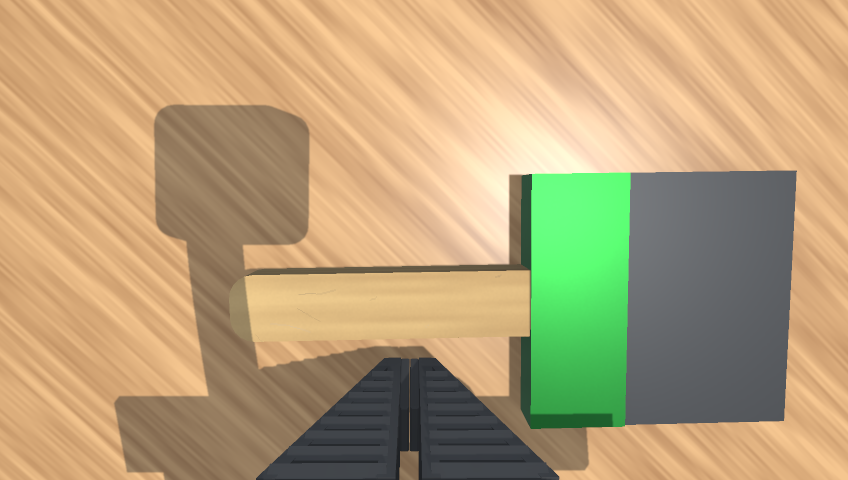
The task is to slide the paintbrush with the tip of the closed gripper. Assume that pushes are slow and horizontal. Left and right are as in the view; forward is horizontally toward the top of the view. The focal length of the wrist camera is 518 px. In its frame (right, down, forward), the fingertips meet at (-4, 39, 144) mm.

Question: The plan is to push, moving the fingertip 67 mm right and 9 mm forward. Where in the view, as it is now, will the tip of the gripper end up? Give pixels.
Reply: (648, 346)

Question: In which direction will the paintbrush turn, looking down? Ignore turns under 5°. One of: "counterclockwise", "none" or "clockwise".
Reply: counterclockwise
